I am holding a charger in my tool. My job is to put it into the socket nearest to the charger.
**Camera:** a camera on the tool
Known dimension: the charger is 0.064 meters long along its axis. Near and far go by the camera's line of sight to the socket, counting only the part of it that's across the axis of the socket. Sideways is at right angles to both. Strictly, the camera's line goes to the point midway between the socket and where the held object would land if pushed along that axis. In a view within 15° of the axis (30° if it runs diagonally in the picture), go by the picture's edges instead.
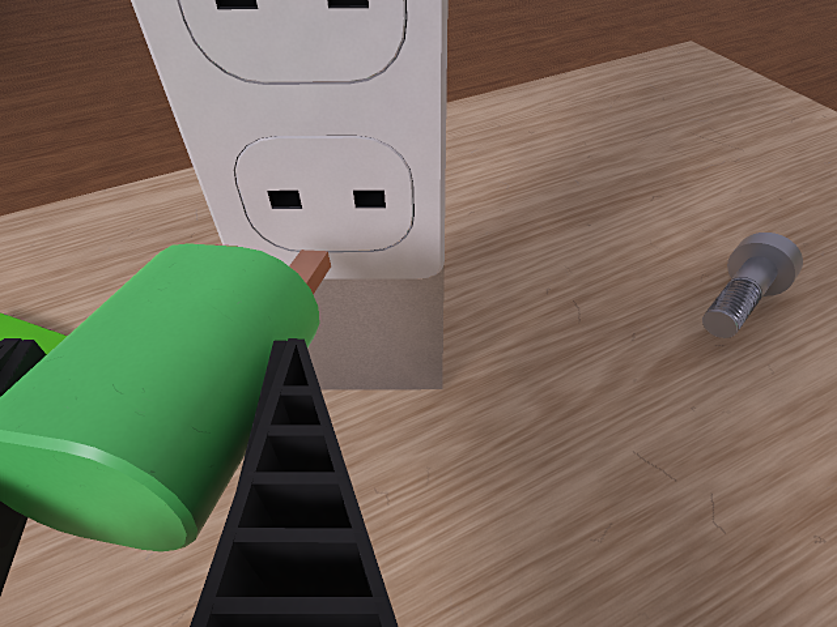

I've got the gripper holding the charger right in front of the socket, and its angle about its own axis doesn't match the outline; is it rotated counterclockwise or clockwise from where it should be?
It's rotated 4.8° counterclockwise from where it should be.
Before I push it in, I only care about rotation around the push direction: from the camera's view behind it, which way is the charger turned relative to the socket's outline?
Counterclockwise
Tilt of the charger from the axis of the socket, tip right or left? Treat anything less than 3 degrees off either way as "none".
Right
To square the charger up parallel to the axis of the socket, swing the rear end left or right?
Right
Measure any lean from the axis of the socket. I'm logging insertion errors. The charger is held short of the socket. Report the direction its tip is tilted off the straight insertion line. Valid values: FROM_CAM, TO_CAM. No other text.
FROM_CAM
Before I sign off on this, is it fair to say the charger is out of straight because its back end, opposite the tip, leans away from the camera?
No
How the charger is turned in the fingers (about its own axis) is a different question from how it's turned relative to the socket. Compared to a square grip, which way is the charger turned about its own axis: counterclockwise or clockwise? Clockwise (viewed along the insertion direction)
Counterclockwise
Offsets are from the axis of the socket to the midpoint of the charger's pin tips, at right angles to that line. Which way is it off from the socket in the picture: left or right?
Left
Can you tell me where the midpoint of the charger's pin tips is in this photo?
(272, 254)
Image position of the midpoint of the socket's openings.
(327, 199)
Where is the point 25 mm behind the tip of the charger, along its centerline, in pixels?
(215, 323)
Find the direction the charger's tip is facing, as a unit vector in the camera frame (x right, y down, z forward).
[0.22, -0.63, 0.74]
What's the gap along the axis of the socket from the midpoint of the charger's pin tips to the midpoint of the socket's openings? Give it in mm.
24.4 mm
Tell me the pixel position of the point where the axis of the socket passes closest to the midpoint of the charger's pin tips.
(313, 262)
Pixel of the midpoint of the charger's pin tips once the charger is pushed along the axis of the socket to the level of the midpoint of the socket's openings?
(290, 191)
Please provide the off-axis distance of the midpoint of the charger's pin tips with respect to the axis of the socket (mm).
9.4
